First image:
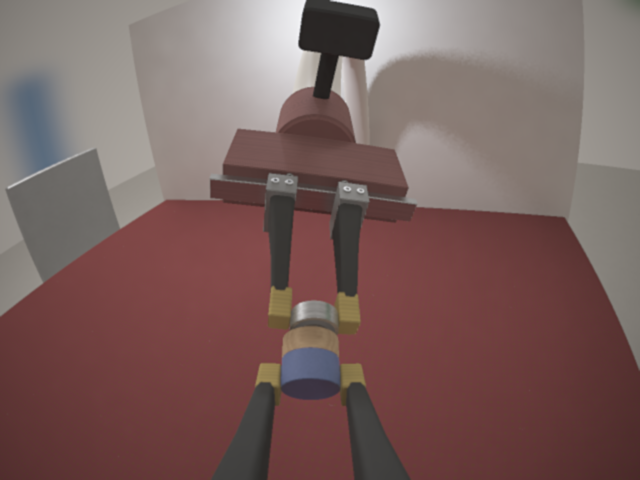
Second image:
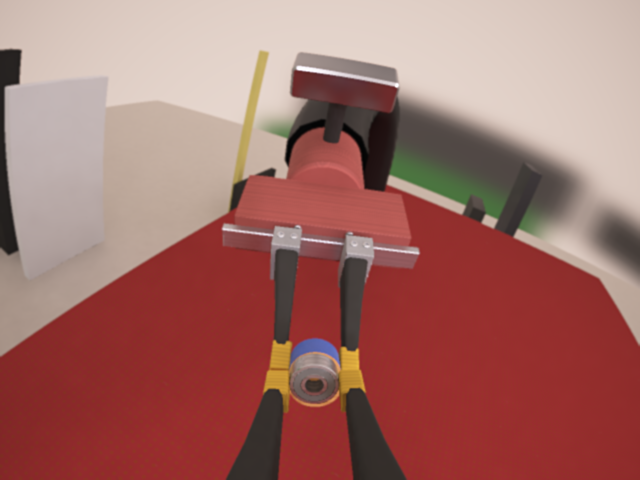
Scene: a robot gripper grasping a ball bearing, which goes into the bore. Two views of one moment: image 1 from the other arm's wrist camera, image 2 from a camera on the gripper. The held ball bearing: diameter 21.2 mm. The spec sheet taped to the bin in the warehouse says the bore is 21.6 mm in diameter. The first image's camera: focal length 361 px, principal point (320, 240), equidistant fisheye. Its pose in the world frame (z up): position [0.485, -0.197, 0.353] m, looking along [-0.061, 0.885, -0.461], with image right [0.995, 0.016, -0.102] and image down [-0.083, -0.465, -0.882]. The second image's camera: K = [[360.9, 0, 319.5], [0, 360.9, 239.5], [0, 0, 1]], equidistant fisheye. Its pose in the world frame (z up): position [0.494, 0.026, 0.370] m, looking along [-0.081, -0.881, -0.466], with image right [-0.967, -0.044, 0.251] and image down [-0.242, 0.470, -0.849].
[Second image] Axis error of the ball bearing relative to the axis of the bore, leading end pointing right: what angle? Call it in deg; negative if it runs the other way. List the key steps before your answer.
Leading end at (314, 373)
10 mm back along its center line: (314, 386)
If it were straight, that would be at (314, 386)
The difference has a component of 0.2 px left
At about 2.39 px/mm, that's 0.2 / 2.39 = 0.1 mm
Its tail end leans asin(0.1 / 10) = 1° that way, so its leading end points right
Answer: 1
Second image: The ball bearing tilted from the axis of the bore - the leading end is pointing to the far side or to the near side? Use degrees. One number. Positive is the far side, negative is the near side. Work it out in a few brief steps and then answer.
If it were straight, the ball bearing would be seen about 33° from end-on
It's seen about 34° from end-on
Its tail end leans 34 - 33 = 1° to the far side, so its leading end points to the near side
Answer: -1
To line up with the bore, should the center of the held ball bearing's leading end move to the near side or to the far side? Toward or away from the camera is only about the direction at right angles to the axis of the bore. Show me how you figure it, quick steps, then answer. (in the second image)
The second image: leading end at (314, 373), bore at (315, 385)
The first image: leading end at (314, 331), bore at (310, 340)
Let g be the gap along the axis, d the offset away from the second image's camera, and s the offset to the right in the second image
s ≈ -0.4 mm
In the second image it looks -5.7 mm out along the axis: 0.58 g + 0.82 d = -5.7
In the first image it looks 4.1 mm out along the axis: 0.87 g - 0.49 d + 0.07 s = 4.1
Solving: g = 0.6 mm, d = -7.4 mm
Answer: far side
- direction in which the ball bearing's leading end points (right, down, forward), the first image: [0.01, 0.68, -0.73]
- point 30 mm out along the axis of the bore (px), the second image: (316, 429)
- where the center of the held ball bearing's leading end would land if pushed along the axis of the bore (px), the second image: (314, 372)
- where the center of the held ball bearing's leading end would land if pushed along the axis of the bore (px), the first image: (314, 332)
